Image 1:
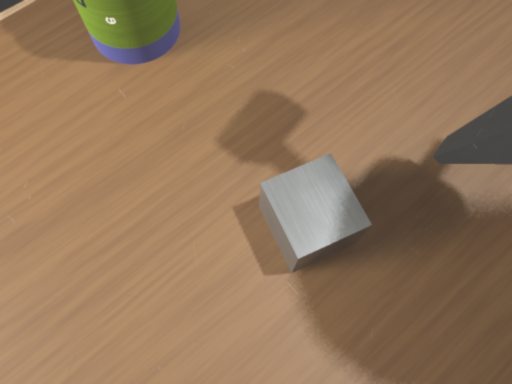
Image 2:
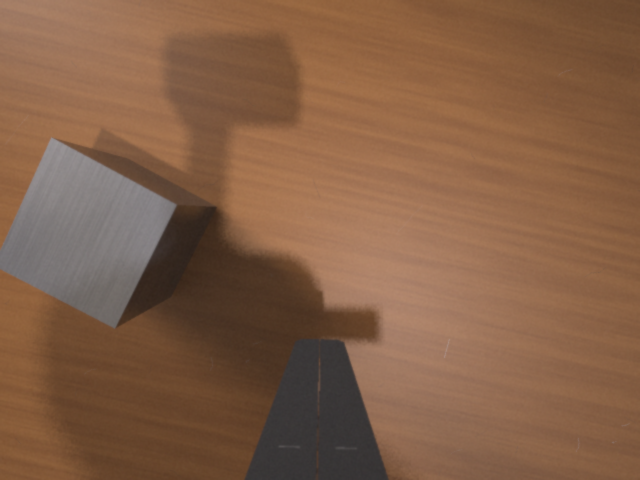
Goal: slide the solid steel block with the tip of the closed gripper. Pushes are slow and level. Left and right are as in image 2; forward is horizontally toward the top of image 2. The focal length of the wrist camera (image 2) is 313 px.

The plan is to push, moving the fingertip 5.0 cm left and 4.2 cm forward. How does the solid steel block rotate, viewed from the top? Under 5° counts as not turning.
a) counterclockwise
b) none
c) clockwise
a

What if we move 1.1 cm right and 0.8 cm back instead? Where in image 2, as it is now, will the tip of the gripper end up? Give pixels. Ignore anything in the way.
(355, 368)

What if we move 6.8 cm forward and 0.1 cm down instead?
(319, 124)

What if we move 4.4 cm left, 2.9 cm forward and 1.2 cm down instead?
(193, 247)

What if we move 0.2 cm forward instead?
(319, 336)

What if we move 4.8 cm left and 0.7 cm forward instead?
(168, 323)

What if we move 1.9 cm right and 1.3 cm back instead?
(378, 382)
